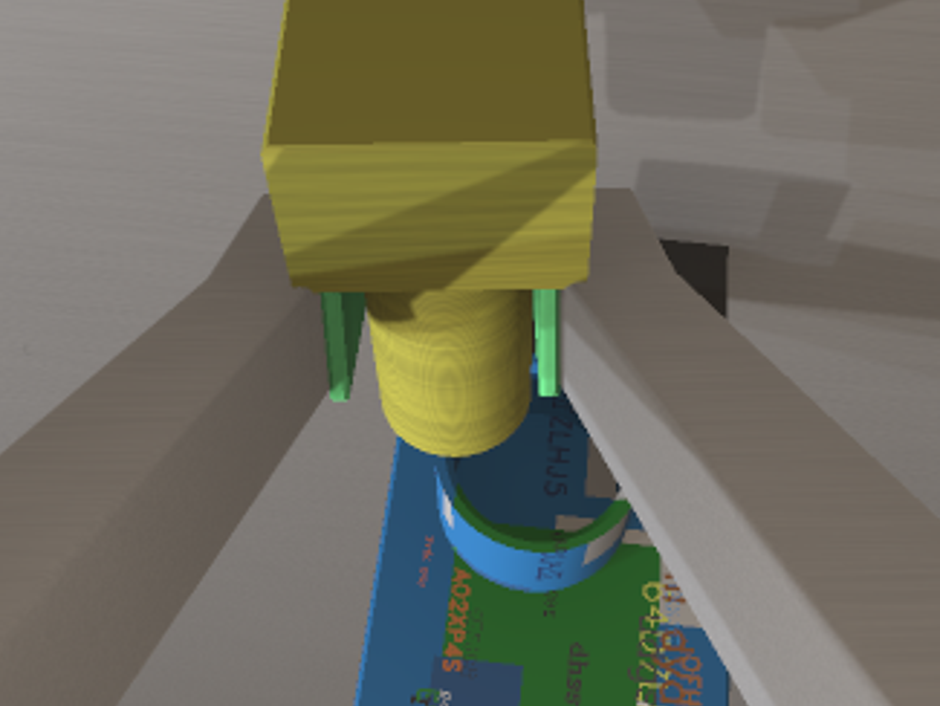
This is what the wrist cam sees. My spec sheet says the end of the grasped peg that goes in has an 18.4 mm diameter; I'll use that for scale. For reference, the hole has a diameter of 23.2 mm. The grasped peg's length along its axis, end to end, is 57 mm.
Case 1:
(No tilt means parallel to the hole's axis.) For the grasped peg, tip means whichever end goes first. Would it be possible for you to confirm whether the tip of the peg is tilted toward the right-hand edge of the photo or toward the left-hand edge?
It is tilted toward the right-hand edge.
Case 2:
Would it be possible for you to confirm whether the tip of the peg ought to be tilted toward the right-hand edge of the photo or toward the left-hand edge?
It ought to be tilted toward the left-hand edge.
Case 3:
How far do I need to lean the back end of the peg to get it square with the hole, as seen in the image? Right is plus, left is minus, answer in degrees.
2°
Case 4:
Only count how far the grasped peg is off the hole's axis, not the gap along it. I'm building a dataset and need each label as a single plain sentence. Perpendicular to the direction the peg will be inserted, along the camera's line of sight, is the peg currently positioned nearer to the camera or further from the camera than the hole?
It is positioned further from the camera.
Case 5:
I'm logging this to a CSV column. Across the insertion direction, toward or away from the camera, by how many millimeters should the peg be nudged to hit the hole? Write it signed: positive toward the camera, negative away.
1.4
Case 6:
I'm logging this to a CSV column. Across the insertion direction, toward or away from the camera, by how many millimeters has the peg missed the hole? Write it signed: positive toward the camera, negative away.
-1.4
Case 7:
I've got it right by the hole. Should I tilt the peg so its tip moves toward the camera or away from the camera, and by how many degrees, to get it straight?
Tip away from the camera, 8°
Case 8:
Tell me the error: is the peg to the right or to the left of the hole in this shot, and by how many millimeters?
To the left, 11.1 millimeters
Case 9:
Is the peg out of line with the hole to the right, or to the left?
left
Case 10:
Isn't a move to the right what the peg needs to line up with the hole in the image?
Yes
